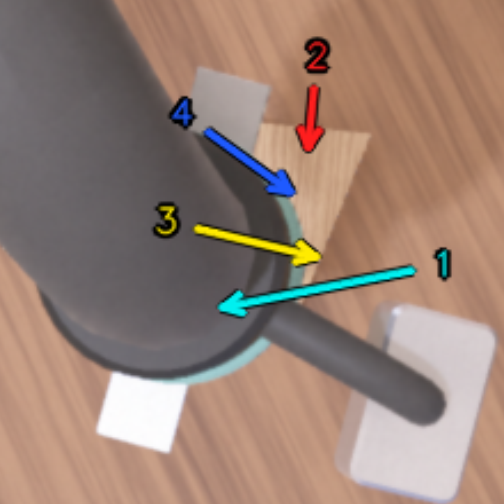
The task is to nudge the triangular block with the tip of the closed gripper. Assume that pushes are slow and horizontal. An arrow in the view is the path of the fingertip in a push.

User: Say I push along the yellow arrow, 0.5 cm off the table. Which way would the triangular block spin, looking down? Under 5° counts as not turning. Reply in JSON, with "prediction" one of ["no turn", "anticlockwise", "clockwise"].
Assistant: {"prediction": "anticlockwise"}
